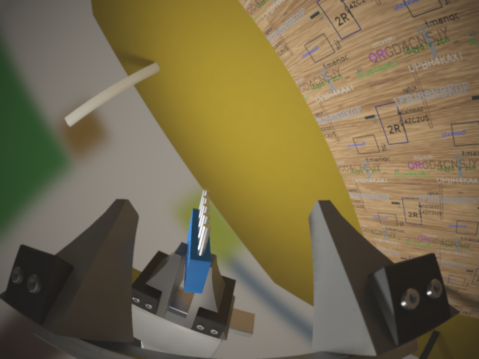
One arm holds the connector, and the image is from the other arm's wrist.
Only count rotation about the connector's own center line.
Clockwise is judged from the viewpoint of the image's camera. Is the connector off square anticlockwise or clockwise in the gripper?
Anticlockwise

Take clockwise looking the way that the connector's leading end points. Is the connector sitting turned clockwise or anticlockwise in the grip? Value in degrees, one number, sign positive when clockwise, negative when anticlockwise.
17

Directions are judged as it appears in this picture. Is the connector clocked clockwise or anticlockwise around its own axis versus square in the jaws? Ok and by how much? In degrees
Anticlockwise, 17 deg

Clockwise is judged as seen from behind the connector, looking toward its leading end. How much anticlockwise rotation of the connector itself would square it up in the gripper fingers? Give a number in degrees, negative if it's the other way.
17
